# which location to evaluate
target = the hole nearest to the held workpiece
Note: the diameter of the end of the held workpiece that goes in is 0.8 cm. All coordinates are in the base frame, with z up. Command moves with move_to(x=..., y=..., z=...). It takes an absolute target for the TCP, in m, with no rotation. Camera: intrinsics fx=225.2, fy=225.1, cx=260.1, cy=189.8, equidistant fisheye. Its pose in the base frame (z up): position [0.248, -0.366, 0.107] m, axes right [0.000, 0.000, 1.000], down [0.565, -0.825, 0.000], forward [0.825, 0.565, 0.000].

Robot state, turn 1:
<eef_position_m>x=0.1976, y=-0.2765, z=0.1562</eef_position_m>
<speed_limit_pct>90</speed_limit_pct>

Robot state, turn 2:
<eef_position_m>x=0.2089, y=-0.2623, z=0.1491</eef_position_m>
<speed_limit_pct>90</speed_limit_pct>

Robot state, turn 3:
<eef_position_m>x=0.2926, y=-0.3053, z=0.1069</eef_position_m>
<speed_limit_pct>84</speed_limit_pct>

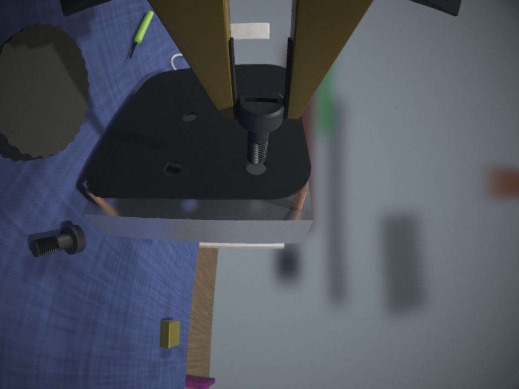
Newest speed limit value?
84%
